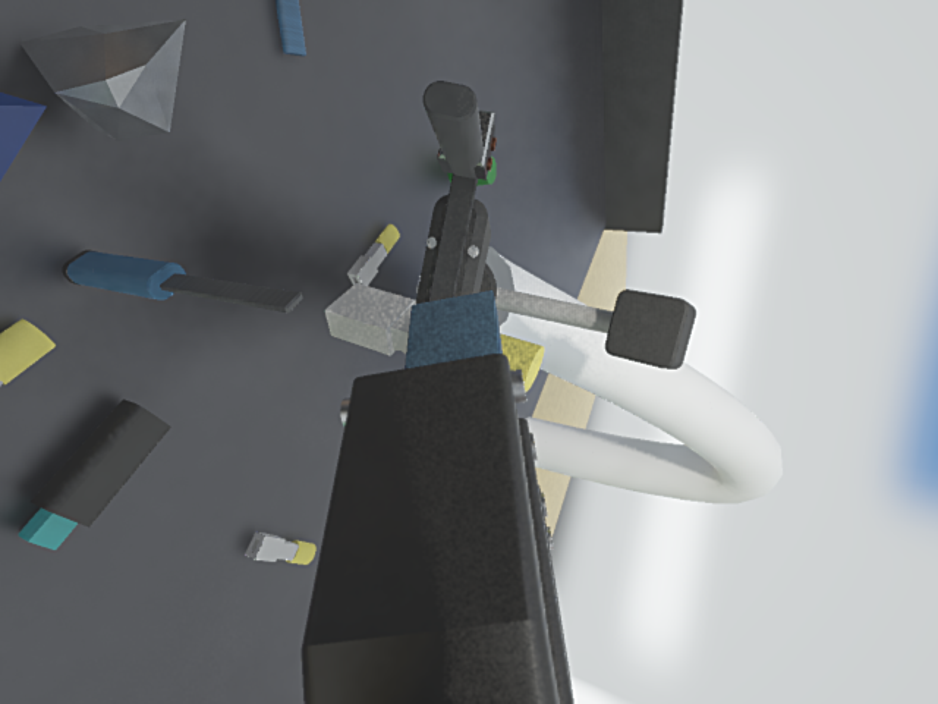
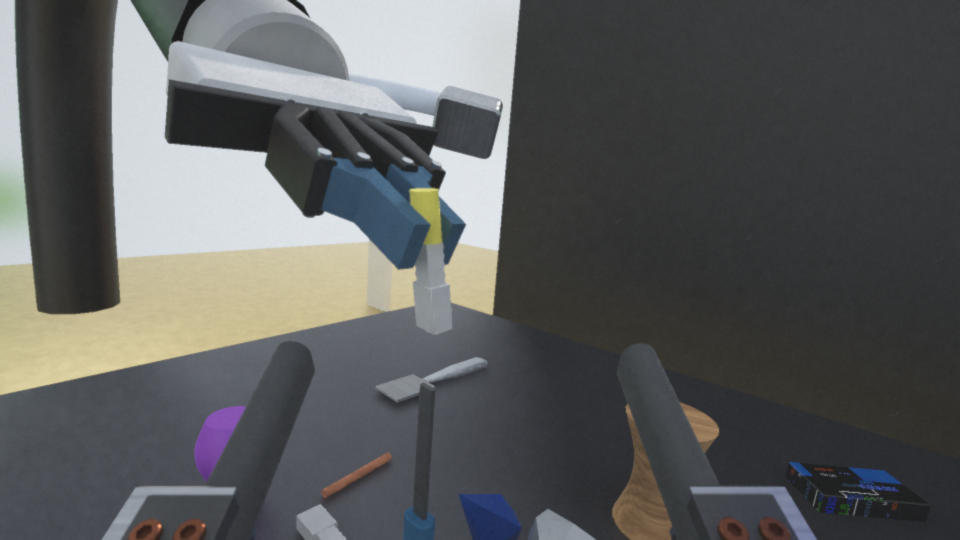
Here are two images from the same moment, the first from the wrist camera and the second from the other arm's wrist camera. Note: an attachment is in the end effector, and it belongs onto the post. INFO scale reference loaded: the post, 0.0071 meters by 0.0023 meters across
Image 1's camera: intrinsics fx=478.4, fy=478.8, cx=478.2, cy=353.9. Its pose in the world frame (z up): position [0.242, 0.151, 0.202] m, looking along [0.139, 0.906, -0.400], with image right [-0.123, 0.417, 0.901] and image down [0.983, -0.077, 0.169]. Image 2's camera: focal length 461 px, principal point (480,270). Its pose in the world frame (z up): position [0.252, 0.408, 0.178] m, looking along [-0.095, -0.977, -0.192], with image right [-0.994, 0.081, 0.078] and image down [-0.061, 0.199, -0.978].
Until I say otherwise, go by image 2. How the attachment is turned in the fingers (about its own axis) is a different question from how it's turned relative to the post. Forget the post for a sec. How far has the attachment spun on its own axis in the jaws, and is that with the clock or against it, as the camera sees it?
8 degrees with the clock
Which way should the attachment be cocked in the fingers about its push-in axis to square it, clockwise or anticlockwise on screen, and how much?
anticlockwise, 8°
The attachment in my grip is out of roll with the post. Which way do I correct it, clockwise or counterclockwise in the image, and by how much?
Counterclockwise, by 8°.
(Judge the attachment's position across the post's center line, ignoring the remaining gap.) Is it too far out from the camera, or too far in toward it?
Too far out from the camera, 4.8 mm.
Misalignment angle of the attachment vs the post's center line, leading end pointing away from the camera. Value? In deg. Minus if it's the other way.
4
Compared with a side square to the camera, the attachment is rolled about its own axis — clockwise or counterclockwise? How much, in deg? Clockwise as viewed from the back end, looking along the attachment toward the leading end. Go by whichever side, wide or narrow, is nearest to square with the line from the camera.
Counterclockwise, 31°
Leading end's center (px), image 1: (343,308)
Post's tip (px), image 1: (295,303)
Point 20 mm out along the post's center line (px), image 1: (353,312)
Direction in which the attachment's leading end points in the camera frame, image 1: [-0.91, -0.29, 0.31]
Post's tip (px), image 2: (427,385)
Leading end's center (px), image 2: (434,327)
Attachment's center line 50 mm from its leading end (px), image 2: (423,190)
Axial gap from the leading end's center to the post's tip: 20.6 mm
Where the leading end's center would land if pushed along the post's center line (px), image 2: (430,380)
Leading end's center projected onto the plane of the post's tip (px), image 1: (282,298)
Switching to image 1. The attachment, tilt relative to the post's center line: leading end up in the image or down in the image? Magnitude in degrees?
Up, 7°
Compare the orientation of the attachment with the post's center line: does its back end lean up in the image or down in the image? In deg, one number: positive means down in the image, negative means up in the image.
7
